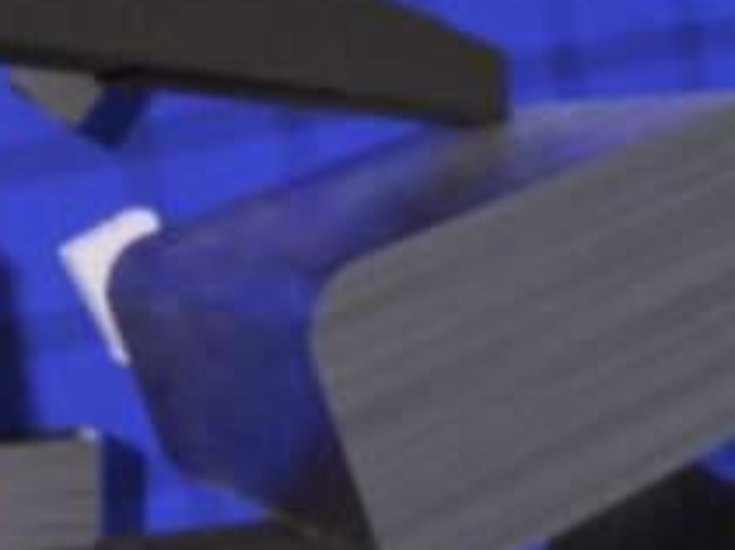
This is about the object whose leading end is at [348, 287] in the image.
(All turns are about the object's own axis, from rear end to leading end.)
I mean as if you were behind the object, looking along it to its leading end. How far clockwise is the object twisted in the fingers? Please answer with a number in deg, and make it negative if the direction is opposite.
-22

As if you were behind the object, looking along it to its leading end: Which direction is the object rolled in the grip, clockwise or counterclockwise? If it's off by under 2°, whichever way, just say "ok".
counterclockwise

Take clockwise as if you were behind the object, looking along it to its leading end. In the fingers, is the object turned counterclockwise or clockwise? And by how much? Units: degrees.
22° counterclockwise

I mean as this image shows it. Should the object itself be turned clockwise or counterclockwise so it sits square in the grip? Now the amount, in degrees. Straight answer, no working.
22° clockwise
